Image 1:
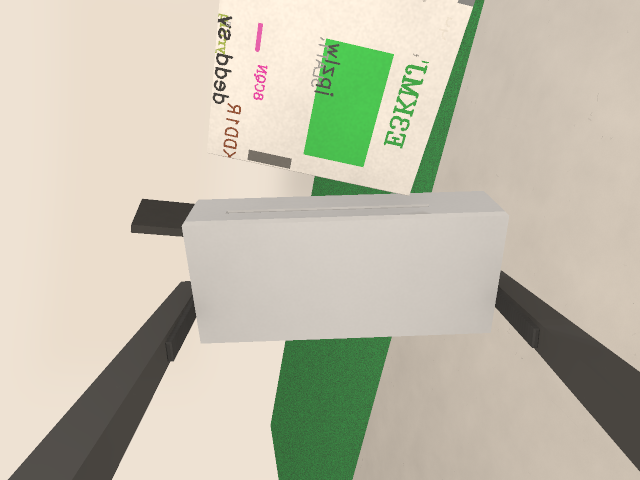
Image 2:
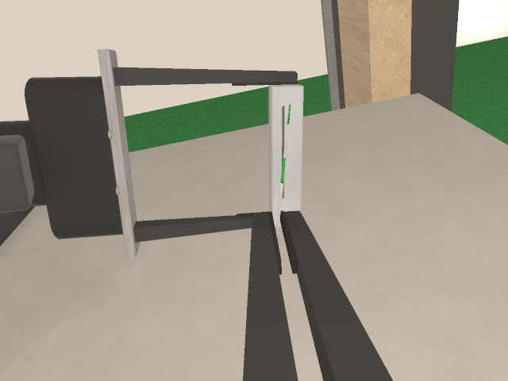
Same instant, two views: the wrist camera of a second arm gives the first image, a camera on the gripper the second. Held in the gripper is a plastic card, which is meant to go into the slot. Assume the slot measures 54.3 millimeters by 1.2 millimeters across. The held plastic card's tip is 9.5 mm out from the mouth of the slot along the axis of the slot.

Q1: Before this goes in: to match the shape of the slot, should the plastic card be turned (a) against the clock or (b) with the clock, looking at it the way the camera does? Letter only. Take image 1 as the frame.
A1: a
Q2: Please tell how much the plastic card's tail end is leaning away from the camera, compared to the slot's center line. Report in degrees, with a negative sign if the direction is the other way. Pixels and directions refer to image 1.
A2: -7
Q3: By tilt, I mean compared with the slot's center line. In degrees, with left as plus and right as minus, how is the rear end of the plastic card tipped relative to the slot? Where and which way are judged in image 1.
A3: -13°
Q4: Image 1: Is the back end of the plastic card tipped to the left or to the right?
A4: right
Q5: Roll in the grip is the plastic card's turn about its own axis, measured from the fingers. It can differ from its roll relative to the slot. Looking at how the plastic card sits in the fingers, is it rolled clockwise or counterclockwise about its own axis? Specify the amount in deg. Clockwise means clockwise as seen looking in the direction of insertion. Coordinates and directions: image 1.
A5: 5° clockwise
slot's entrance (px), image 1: (328, 208)
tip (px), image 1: (309, 174)
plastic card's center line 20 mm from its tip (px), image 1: (325, 99)
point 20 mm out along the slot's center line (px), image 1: (327, 134)
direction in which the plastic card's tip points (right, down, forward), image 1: [-0.20, 0.83, 0.51]
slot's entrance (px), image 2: (283, 154)
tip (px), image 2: (285, 149)
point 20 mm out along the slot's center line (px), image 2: (285, 162)
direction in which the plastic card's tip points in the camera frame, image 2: [0.11, -0.51, 0.85]
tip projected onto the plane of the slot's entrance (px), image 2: (284, 145)
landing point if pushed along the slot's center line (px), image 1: (310, 208)
